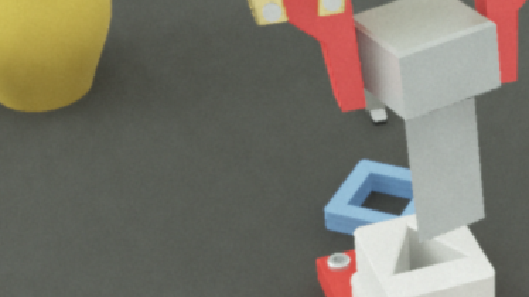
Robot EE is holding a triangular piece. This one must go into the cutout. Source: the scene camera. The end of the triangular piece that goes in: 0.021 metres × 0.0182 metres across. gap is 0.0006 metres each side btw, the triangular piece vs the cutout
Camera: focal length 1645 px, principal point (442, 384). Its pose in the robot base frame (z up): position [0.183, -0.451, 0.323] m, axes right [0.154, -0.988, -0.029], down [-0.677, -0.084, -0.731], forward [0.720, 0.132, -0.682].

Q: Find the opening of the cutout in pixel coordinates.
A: (423, 250)

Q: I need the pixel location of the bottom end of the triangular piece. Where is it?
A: (441, 223)

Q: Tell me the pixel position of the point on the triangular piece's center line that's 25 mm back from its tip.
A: (432, 144)

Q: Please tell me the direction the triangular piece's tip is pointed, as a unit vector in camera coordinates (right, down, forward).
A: [0.09, 0.79, 0.61]

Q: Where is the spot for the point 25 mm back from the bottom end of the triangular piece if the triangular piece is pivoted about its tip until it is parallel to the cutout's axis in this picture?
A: (438, 149)

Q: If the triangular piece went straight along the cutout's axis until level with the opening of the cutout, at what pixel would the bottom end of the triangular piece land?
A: (442, 249)

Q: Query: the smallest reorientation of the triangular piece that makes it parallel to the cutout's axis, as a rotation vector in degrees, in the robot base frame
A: [4, -5, 0]

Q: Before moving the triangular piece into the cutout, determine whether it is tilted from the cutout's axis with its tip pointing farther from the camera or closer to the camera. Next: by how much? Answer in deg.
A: 5 deg closer

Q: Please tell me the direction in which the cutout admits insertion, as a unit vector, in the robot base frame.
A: [0.00, 0.00, -1.00]

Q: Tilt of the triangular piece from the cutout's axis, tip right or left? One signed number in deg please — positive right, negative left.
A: 3

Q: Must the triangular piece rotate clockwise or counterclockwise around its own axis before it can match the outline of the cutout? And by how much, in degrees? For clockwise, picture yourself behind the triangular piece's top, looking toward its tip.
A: 11 deg clockwise

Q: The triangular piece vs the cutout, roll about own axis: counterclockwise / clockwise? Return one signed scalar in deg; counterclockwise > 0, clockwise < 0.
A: 11

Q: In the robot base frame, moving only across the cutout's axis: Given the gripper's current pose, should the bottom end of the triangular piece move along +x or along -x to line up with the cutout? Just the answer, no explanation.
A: -x

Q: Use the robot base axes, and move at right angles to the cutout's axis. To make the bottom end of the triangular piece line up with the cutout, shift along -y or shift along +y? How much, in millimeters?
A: 5.2 mm +y
